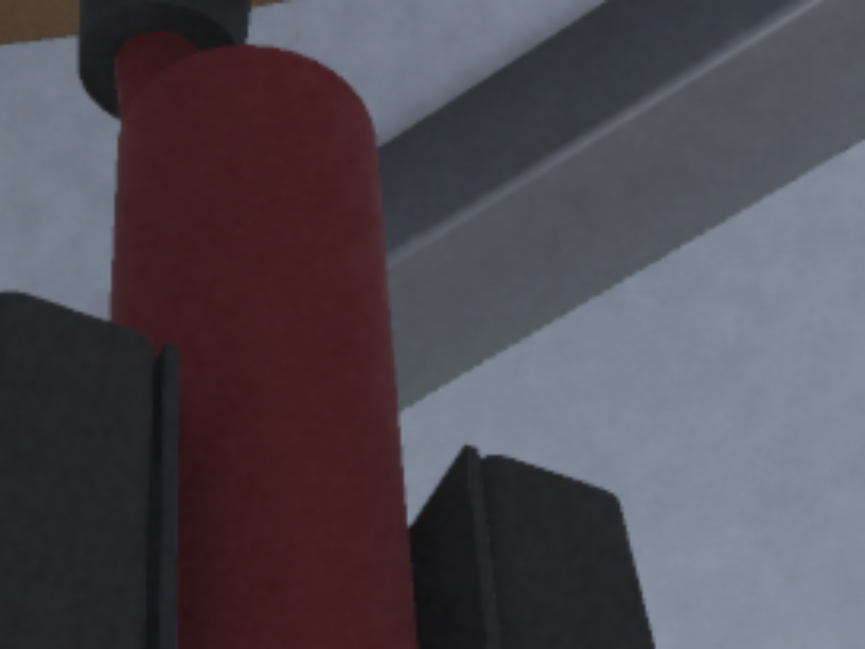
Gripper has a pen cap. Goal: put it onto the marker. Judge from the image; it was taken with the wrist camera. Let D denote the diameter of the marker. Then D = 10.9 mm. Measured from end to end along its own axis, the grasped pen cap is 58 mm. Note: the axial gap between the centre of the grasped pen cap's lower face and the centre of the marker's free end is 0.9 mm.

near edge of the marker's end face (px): [153, 128]
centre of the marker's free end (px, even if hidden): [152, 150]
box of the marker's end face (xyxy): [124, 128, 181, 171]
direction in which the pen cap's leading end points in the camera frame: [-0.06, -0.60, 0.80]

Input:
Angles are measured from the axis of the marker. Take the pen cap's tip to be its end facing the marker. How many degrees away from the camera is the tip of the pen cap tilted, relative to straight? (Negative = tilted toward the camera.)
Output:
6°

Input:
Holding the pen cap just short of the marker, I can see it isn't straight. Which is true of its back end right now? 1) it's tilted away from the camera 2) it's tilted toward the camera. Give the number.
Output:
2
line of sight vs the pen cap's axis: 36°
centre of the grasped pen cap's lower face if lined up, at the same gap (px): [151, 160]

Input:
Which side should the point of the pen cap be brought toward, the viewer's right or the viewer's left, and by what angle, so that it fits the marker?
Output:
The viewer's right, 2°

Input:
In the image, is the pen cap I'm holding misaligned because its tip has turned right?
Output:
No
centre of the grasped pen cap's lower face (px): [247, 149]

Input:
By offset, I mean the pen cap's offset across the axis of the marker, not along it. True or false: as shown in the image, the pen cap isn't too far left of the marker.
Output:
True

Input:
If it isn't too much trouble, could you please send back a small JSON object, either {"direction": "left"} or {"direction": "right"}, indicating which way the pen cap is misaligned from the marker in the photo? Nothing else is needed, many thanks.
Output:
{"direction": "right"}

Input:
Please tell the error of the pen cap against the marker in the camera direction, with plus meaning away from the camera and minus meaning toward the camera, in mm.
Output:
-1.3 mm

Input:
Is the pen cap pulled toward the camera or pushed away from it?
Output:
pulled
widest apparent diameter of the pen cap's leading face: 259 px
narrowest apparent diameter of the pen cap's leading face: 209 px
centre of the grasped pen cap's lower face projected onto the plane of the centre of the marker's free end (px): [248, 139]
